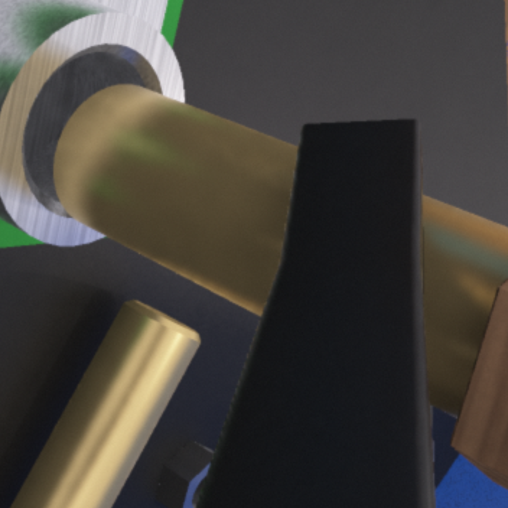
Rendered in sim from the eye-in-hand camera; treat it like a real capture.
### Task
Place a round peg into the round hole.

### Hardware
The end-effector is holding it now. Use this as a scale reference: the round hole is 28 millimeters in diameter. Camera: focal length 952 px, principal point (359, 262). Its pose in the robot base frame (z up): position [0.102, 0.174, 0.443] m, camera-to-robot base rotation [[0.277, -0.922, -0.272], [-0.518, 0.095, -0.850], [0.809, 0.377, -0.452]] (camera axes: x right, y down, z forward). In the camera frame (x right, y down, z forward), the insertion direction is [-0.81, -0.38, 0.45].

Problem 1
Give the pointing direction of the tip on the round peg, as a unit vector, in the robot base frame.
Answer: [-0.03, -0.06, -1.00]
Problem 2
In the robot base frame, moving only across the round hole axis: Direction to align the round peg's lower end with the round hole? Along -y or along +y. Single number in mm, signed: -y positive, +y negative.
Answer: -2.7
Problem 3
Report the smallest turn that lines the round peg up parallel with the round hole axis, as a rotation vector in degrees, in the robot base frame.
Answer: [4, -2, 0]
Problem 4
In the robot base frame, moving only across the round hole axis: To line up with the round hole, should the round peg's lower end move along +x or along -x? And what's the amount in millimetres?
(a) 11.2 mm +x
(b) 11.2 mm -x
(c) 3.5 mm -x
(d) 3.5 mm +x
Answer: d
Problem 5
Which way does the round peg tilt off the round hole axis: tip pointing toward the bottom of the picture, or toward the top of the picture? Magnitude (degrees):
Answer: down, 1°
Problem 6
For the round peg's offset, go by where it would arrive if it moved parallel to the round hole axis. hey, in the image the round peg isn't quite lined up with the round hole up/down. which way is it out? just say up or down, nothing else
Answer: down
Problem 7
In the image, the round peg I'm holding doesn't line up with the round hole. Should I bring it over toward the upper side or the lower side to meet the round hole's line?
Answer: upper
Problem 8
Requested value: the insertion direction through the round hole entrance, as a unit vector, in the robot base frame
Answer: [0.00, 0.00, -1.00]
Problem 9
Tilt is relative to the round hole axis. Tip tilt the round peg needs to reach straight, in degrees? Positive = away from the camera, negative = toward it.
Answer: -4°
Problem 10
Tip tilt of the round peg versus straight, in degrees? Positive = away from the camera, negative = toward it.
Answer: +4°
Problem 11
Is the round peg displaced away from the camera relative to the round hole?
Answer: Yes
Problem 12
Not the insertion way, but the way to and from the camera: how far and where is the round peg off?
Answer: 3.6 mm too far from the camera
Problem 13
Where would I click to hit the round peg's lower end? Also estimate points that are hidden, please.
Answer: (109, 154)
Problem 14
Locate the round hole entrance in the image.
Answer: (98, 133)
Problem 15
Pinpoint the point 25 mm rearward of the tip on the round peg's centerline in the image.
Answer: (207, 198)
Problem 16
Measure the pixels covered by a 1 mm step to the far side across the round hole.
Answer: 4.1
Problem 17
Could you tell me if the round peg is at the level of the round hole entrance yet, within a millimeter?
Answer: yes
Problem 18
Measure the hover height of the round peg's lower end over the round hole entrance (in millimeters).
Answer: 1.0 mm
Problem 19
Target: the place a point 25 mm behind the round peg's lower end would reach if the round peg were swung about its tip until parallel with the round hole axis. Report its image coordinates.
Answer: (212, 202)
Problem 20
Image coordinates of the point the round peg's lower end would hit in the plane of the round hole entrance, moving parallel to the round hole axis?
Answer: (105, 152)
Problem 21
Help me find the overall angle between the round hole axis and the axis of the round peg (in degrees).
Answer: 4°
